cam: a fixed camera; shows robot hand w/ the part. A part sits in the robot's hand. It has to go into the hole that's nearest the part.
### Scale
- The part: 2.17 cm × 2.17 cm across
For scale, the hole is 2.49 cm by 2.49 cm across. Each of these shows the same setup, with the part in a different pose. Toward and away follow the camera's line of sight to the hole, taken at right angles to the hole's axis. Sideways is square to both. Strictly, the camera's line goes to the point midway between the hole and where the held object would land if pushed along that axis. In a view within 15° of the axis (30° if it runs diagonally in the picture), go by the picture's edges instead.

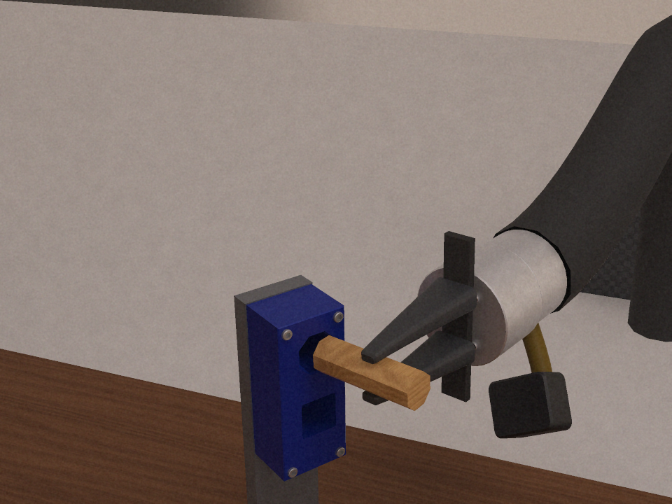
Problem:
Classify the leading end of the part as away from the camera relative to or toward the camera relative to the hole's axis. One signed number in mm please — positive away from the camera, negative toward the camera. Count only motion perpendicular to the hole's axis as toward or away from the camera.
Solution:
2.5

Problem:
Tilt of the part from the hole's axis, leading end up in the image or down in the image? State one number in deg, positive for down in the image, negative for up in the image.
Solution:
11.9

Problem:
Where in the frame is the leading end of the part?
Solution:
(325, 353)

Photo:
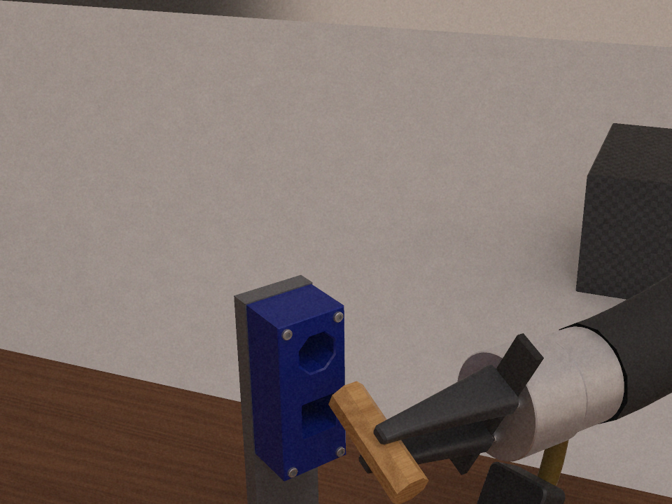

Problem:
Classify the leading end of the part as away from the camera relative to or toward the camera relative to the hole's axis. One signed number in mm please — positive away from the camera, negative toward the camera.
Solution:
6.6

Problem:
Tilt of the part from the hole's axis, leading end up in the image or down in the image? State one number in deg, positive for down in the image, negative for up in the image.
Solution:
-17.0

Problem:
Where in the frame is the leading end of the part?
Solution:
(345, 394)

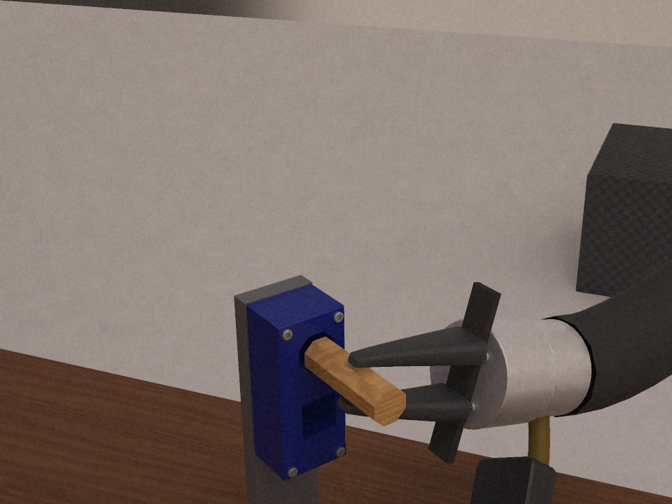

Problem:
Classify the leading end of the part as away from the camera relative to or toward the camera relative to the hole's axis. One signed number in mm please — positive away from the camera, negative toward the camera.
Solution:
-0.5

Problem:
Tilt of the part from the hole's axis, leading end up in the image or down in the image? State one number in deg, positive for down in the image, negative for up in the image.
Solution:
-0.1

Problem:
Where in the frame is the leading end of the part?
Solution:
(319, 354)

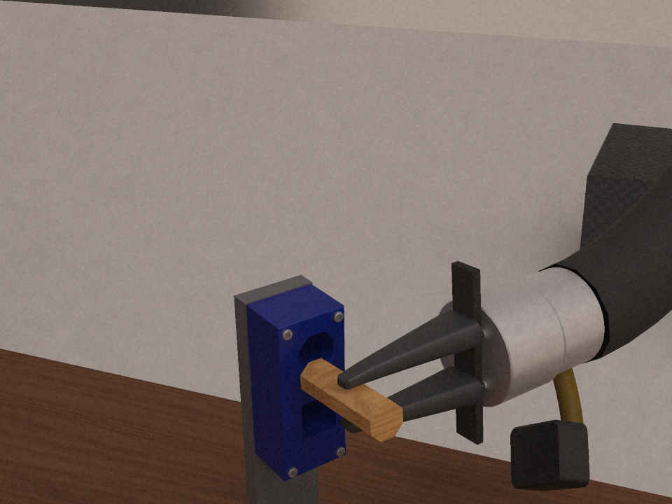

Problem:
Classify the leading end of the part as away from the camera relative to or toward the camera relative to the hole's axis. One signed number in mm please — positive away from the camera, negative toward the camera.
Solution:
-0.2

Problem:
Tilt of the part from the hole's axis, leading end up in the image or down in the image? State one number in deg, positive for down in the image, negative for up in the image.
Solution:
3.6

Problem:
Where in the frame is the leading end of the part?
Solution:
(316, 376)

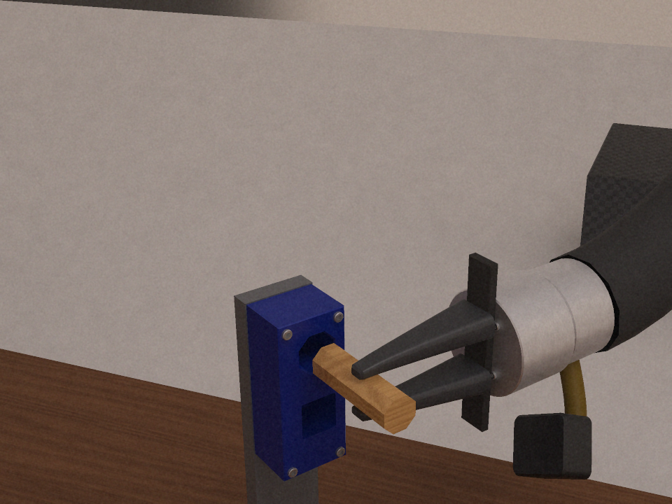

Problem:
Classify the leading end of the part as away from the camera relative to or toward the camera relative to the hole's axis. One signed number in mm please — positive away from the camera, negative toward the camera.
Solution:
0.0

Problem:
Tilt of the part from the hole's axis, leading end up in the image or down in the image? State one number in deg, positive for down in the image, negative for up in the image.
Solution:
0.0

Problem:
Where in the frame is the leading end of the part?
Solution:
(327, 361)

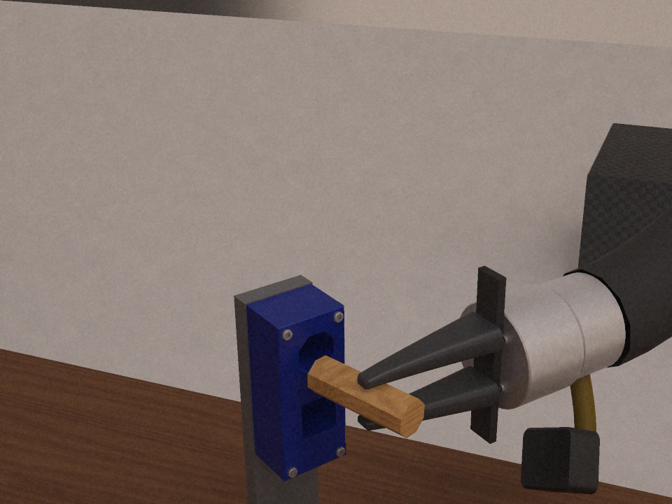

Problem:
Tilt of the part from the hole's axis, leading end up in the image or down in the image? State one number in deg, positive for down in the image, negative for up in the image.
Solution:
9.6

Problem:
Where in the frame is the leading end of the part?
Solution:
(319, 373)

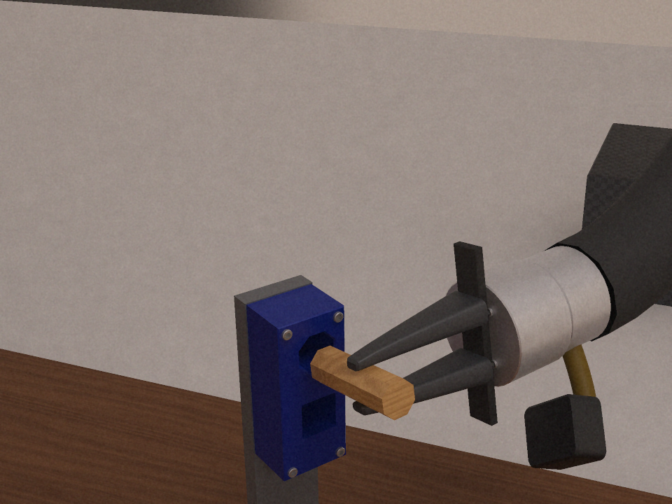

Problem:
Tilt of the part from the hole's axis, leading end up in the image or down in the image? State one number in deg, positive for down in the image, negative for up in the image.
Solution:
7.0

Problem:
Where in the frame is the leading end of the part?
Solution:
(326, 364)

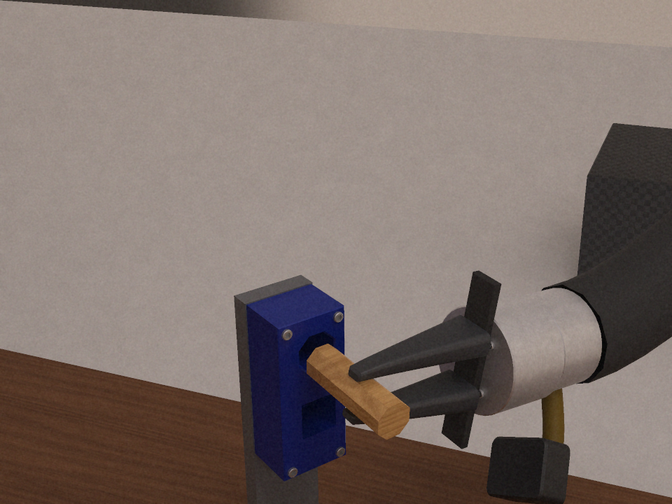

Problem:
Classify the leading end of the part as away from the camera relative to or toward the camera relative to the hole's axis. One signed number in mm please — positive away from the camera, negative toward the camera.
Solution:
-2.3

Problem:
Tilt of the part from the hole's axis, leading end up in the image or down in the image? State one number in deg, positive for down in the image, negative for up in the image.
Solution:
-2.0

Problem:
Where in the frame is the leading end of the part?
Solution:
(321, 361)
